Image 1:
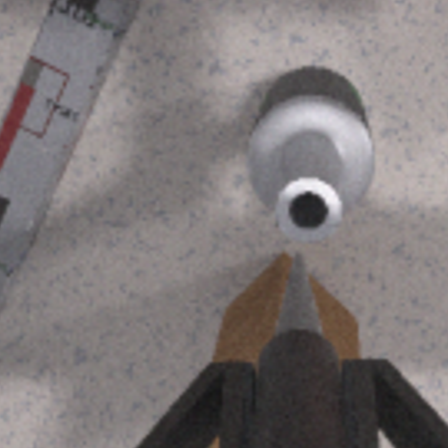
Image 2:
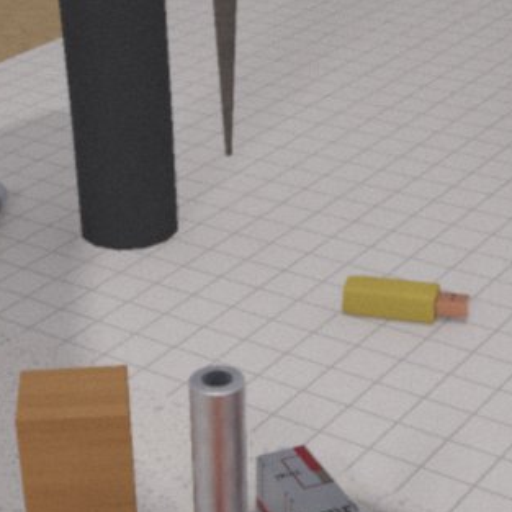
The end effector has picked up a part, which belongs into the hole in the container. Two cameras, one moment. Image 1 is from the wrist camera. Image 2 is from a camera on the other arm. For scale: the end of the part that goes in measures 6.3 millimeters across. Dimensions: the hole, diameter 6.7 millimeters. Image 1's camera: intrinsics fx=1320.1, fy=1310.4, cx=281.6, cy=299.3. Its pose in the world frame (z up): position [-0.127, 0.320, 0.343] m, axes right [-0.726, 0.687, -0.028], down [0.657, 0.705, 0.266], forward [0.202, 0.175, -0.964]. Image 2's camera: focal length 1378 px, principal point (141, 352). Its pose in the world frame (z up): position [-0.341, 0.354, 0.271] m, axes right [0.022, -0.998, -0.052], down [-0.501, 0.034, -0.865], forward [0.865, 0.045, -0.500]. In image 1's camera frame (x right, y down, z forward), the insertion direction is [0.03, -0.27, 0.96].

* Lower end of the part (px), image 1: (298, 257)
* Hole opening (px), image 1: (308, 210)
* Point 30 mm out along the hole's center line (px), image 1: (306, 250)
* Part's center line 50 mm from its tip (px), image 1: (298, 372)
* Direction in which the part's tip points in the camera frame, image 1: [0.01, -0.26, 0.97]
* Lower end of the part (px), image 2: (228, 155)
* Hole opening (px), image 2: (217, 378)
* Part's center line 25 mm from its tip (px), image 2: (225, 26)
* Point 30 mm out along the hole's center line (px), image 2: (213, 249)
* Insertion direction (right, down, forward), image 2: [0.05, 0.86, 0.50]
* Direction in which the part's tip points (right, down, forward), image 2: [0.06, 0.85, 0.52]
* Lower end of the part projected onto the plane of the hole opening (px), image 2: (233, 383)
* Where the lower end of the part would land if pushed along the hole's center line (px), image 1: (303, 188)
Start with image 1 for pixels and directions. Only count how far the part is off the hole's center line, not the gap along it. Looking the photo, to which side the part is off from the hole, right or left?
Left
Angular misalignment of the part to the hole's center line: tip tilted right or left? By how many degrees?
Left, 1°
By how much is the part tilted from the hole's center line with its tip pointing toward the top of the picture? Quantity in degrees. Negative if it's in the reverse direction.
-1
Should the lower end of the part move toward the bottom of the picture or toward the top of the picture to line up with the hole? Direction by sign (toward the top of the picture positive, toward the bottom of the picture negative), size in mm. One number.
-3.9
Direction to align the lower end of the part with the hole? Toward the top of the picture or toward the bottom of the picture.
Down
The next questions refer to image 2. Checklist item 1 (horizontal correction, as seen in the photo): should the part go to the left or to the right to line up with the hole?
Left
